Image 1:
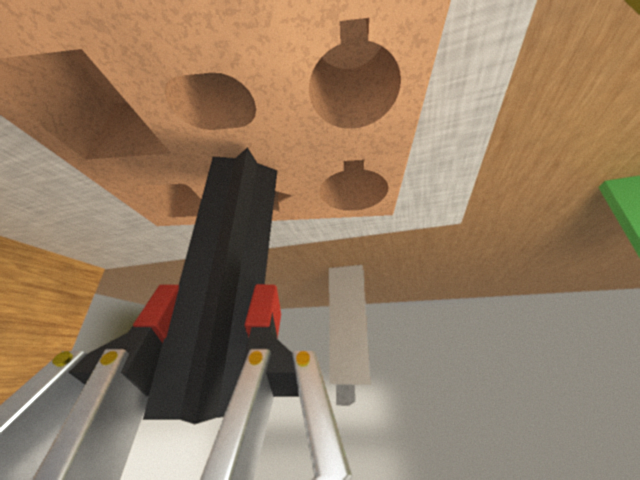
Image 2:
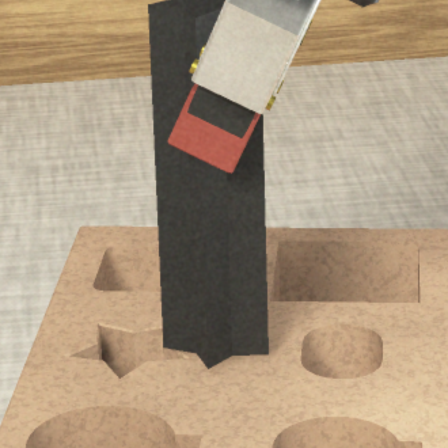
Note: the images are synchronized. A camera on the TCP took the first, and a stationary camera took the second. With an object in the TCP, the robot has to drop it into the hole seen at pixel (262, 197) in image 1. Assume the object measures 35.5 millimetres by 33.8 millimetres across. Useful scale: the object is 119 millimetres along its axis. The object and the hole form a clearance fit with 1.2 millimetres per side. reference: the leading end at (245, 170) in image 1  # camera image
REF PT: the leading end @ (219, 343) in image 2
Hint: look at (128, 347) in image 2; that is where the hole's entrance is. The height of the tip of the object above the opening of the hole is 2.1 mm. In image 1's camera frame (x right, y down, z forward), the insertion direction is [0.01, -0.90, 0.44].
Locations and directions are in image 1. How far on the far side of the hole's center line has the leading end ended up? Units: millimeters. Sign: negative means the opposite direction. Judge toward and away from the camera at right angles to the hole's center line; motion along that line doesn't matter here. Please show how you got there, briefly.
Image 1: leading end at (245, 170), hole at (262, 197)
Image 2: leading end at (219, 343), hole at (128, 347)
Let g be the gap along the axis, d the offset away from image 1's camera, and s the offset to the right in image 1
s ≈ -12.4 mm
In image 1 it looks -14.1 mm out along the axis: 0.83 g + 0.56 d + 0.02 s = -14.1
In image 2 it looks 30.0 mm across the axis (right is positive): -0.83 d - 0.55 s = 30.0
Solving: g = 2.2 mm, d = -27.9 mm
Answer: -27.9
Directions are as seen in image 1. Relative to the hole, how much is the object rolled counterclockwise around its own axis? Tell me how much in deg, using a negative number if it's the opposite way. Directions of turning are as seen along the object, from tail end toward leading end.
-6
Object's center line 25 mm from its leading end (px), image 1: (239, 206)
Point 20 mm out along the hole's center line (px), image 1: (258, 222)
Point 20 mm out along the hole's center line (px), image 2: (126, 293)
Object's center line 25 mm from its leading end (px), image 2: (216, 274)
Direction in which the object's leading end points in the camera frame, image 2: [0.04, 0.95, 0.32]
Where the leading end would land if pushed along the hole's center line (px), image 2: (219, 349)
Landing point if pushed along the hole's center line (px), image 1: (246, 167)
